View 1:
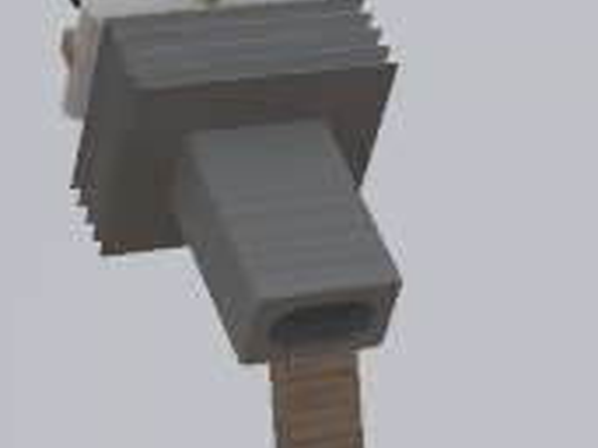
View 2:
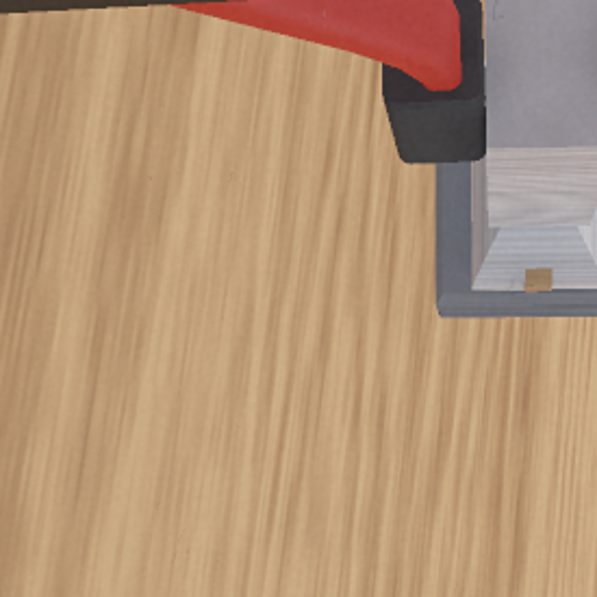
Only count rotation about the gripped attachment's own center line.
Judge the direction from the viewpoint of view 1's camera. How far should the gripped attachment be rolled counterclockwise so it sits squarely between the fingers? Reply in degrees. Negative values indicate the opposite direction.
-2
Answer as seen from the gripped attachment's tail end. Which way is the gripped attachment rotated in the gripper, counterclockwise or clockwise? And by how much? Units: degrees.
2 degrees clockwise
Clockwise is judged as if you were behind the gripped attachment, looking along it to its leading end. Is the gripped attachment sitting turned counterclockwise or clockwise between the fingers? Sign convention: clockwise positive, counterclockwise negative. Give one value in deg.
2
